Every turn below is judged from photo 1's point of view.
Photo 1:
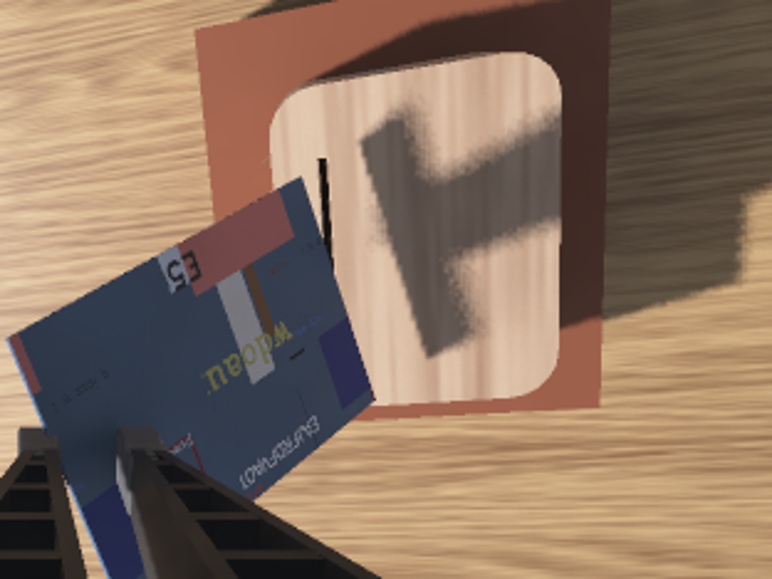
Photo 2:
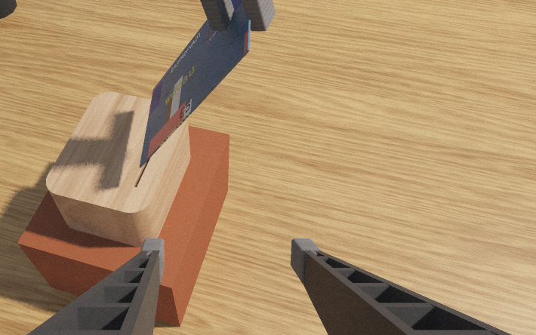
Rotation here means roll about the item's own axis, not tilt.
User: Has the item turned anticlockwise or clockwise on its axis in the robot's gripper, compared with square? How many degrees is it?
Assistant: 35° anticlockwise
